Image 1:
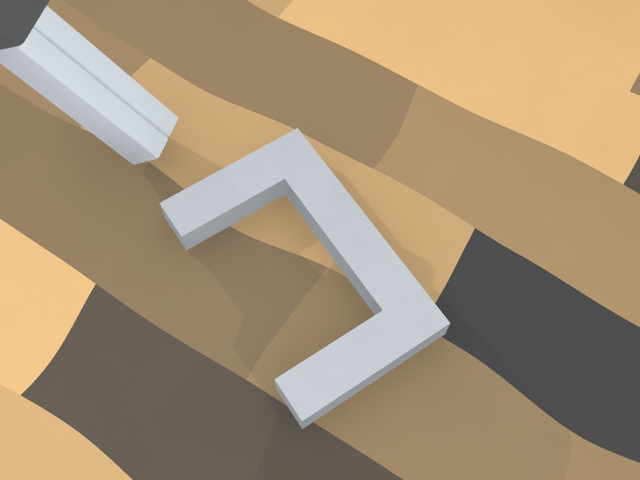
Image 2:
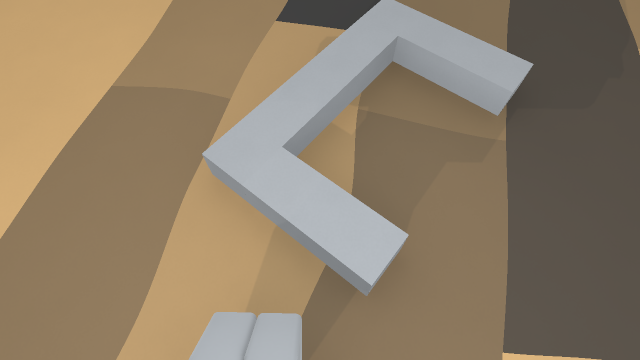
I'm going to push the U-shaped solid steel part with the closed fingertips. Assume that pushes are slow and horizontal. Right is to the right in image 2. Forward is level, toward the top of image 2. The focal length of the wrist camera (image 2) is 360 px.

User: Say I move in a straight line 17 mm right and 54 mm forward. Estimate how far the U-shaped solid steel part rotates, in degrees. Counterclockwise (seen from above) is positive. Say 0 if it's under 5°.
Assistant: 0

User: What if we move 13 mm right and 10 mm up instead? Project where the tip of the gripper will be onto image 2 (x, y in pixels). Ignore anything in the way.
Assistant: (300, 344)
